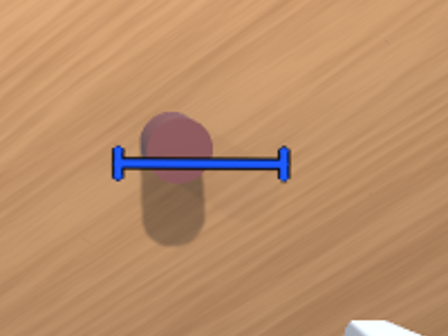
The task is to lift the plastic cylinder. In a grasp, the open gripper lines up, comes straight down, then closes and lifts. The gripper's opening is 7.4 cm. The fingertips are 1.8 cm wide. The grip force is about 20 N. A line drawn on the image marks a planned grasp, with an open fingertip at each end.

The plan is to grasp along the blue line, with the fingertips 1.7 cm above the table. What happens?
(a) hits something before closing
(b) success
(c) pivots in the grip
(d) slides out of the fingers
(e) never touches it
b
